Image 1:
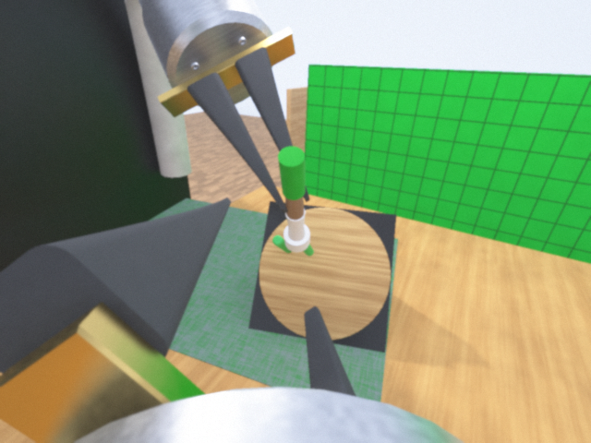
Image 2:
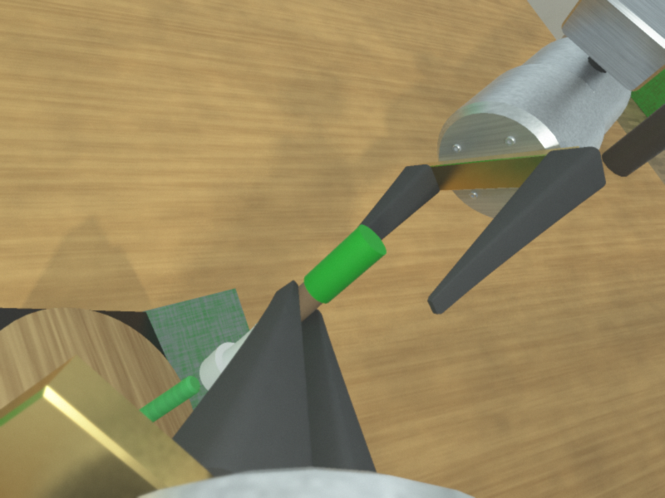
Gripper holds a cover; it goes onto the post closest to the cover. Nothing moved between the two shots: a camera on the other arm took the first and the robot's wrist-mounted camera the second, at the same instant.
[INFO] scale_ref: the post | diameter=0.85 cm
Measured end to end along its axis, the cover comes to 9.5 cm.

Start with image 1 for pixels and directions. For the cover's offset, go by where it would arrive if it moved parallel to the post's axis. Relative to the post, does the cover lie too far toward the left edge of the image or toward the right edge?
It lies too far toward the left edge.
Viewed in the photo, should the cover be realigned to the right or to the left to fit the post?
Right
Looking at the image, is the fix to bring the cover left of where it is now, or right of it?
The fix is to bring it right.
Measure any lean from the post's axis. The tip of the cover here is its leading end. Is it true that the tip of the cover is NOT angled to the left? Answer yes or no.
no
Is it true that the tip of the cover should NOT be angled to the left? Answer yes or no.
yes
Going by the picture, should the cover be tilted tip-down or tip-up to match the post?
tip-up
